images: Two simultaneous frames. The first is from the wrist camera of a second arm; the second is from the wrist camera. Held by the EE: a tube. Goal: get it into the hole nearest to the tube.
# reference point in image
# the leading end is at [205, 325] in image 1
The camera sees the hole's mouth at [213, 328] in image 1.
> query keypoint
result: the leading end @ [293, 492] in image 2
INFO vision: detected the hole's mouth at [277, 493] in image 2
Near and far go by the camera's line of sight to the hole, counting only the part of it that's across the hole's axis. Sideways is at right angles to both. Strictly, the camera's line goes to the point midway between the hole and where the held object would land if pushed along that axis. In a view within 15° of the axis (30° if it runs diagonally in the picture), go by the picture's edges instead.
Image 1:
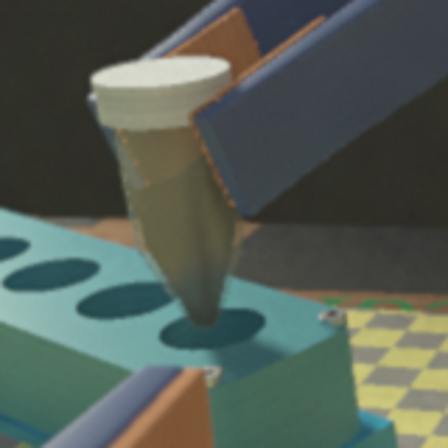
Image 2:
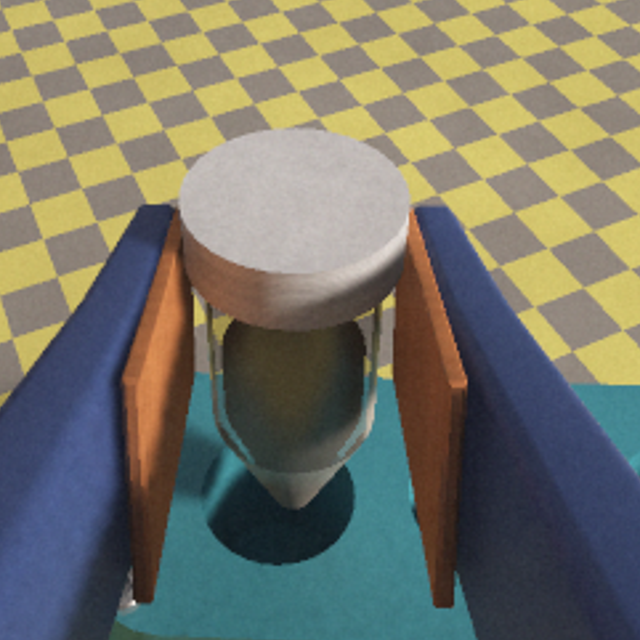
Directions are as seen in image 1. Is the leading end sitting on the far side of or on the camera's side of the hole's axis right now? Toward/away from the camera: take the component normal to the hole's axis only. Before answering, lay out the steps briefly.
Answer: Image 1: leading end at [205, 325], hole at [213, 328]
Image 2: leading end at [293, 492], hole at [277, 493]
Let g be the gap along the axis, d the offset away from image 1's camera, and s the offset to the right in image 1
s ≈ -1.4 mm
In image 1 it looks 0.8 mm out along the axis: 0.92 g + 0.38 d = 0.8
In image 2 it looks 2.3 mm across the axis (right is positive): 0.79 d - 0.61 s = 2.3
Solving: g = 0.1 mm, d = 1.8 mm
Answer: far side

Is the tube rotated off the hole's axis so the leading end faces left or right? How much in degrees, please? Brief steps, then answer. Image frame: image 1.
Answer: Leading end at [205, 325]
50 mm back along its center line: [167, 106]
If it were straight, that would be at [167, 106]
The difference has a component of 0.0 px left
At about 5.05 px/mm, that's 0.0 / 5.05 = 0.0 mm
Its rear end leans asin(0.0 / 50) = 0° that way
Answer: 0°

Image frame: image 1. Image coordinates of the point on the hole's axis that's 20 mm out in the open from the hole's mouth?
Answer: [198, 244]

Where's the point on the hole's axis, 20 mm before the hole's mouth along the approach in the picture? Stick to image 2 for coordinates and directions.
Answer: [276, 405]

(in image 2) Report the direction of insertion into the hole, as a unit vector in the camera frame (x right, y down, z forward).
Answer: [0.01, 0.82, 0.58]

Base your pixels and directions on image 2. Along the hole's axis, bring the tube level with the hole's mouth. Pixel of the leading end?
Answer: [293, 493]

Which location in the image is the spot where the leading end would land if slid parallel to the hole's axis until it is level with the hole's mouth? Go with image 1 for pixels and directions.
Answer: [206, 326]

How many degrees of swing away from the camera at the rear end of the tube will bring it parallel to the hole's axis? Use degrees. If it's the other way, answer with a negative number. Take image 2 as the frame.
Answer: 0

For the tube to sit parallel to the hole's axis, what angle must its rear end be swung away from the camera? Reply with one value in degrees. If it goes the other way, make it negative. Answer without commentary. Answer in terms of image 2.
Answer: 0
